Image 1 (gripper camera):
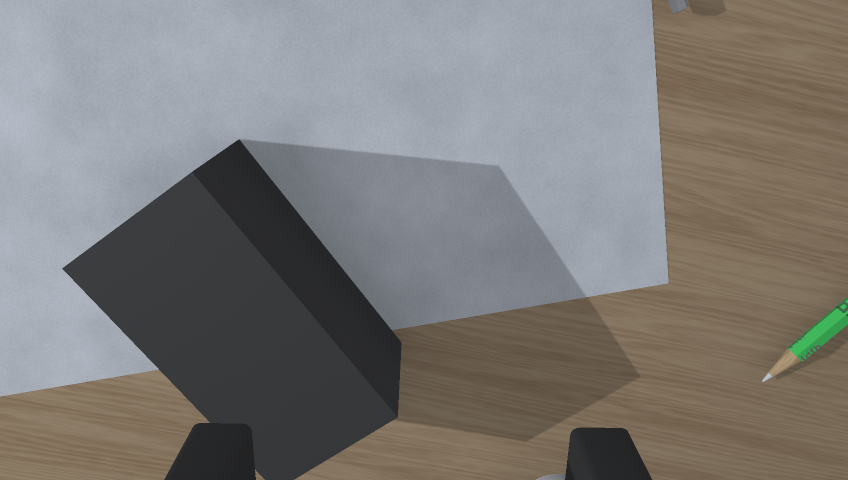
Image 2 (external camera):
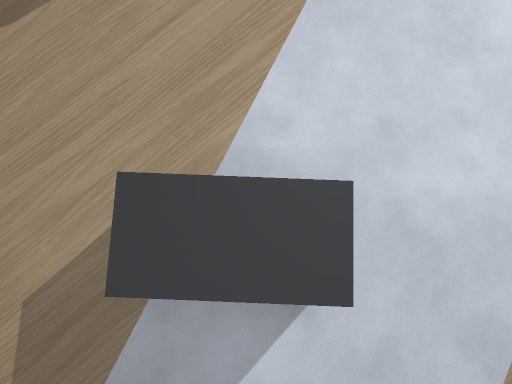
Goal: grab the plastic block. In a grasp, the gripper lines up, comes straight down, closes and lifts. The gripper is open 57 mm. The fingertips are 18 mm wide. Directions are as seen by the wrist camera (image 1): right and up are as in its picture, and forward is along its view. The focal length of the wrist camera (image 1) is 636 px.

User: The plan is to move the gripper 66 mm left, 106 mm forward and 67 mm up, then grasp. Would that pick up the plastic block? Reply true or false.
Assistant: false
